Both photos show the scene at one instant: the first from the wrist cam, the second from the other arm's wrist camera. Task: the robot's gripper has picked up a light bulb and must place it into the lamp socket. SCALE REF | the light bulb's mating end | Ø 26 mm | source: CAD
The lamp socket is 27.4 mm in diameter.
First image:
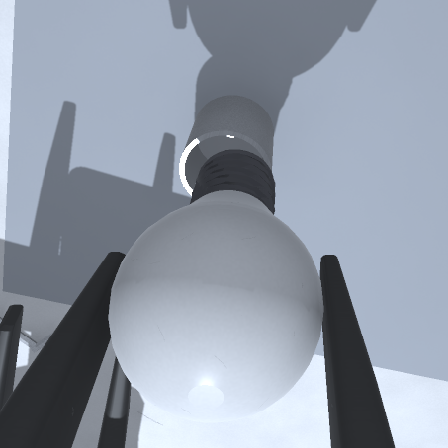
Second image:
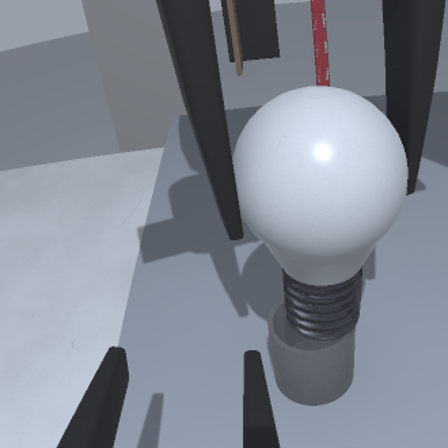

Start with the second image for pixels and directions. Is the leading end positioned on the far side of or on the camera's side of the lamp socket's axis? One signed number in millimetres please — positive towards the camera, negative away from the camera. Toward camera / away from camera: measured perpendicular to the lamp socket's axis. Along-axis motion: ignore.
0
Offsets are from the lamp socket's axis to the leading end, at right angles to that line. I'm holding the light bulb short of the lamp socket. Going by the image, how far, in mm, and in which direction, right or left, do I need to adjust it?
4 mm, left
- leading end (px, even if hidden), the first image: [236, 181]
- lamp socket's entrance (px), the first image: [225, 172]
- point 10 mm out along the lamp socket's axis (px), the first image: [222, 188]
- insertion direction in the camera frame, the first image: [0.00, -0.47, 0.88]
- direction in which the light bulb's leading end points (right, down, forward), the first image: [-0.01, -0.47, 0.88]
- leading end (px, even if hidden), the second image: [323, 314]
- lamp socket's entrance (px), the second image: [311, 320]
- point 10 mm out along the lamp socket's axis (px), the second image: [310, 300]
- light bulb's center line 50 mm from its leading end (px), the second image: [320, 192]
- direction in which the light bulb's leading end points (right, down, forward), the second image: [0.11, 0.77, 0.63]
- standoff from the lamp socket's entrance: 3 mm
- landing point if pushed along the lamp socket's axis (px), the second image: [323, 320]
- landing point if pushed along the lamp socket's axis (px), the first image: [237, 177]
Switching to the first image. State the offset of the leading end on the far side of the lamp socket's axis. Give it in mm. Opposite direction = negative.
1
